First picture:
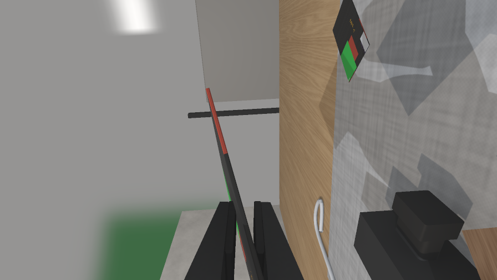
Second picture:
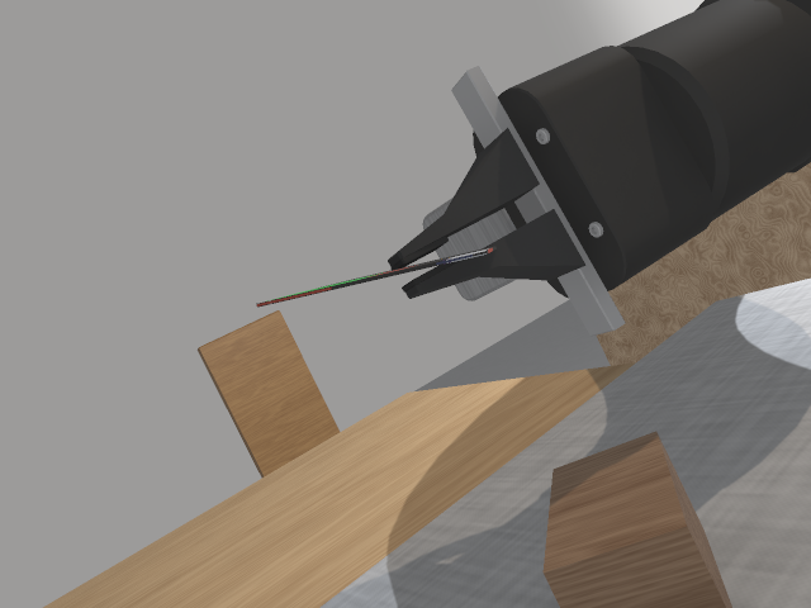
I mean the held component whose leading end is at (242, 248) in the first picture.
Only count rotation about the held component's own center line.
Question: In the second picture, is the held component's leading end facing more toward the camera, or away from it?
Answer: toward

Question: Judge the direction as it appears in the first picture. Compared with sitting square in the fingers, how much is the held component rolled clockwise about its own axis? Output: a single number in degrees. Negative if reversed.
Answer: -17

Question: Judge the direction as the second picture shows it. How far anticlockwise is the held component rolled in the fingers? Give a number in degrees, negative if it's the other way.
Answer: -17

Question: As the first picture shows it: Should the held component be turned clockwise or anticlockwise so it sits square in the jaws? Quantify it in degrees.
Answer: clockwise, 17°
